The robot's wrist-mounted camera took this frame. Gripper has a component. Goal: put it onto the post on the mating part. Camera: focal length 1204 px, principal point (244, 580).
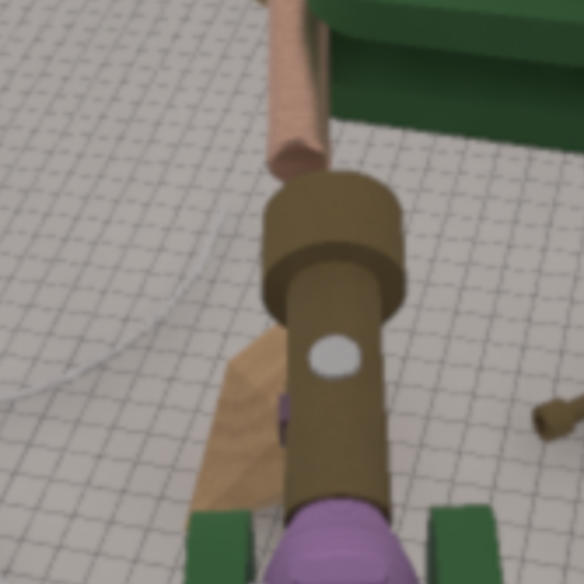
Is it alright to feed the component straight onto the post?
No. Swing the component's rear end 2 degrees away from the camera, pivoting on its leading end. Shift the component 3.1 mm left. Then push it straight on.
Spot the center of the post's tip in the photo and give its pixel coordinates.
(299, 166)
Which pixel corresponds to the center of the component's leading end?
(332, 220)
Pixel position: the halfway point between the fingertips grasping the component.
(339, 521)
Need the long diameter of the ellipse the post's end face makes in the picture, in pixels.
65
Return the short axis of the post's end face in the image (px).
47
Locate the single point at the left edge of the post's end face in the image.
(266, 167)
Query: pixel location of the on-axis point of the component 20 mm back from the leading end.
(335, 396)
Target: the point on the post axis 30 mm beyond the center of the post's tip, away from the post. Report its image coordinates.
(300, 437)
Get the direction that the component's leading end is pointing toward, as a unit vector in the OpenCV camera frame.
[0.02, -0.89, 0.46]
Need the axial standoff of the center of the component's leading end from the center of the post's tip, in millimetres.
6.3
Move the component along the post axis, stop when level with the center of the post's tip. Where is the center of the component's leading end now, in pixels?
(331, 168)
